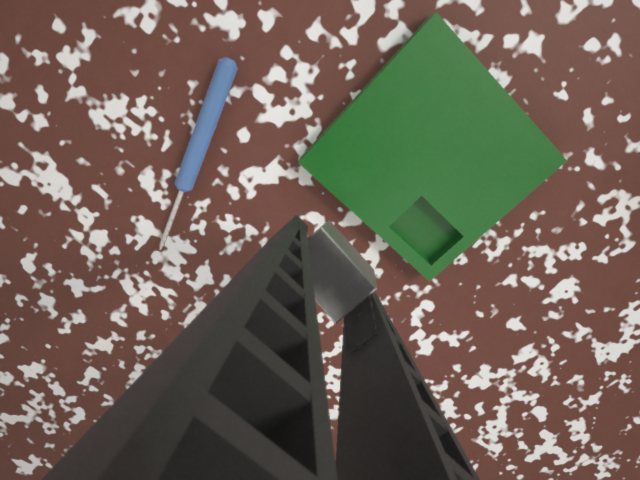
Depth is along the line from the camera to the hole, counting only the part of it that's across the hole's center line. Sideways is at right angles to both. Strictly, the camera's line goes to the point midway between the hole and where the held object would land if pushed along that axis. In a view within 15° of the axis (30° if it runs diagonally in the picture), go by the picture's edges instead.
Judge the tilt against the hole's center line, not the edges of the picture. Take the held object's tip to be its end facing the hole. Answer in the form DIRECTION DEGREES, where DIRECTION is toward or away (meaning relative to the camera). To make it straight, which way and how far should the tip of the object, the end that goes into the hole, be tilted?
toward 17
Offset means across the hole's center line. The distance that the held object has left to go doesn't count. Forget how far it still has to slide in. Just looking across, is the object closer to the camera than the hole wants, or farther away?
closer
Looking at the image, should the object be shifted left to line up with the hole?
No
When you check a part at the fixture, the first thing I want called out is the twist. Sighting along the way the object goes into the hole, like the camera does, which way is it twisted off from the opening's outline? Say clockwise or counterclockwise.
clockwise
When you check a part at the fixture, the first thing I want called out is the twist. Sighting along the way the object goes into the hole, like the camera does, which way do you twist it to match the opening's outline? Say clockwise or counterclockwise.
counterclockwise
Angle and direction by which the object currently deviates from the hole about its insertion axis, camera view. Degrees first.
4° clockwise
